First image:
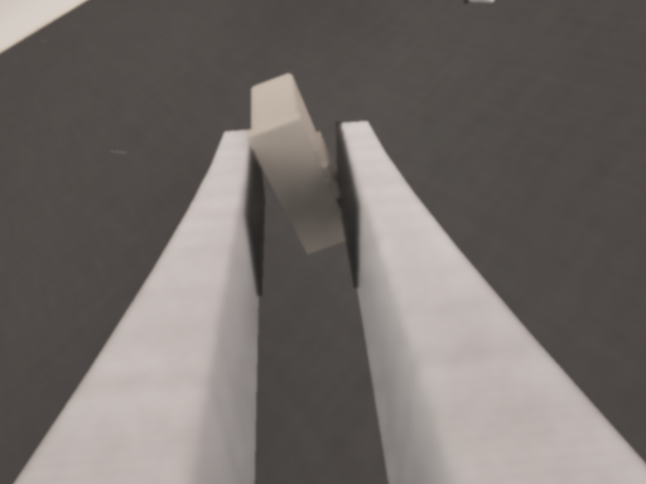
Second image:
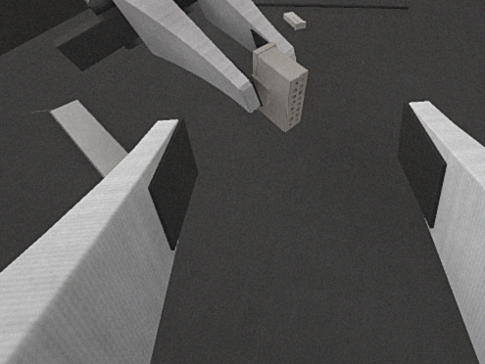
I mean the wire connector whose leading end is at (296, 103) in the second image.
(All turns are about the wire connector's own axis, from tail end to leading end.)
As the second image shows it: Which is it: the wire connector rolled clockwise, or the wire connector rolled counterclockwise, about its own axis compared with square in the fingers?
Clockwise
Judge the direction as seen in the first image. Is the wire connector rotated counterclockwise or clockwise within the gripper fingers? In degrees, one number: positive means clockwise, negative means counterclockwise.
-17
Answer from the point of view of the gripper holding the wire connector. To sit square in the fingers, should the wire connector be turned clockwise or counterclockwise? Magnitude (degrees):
17° clockwise
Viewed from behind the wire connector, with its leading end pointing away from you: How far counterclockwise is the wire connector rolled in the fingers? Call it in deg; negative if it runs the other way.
17
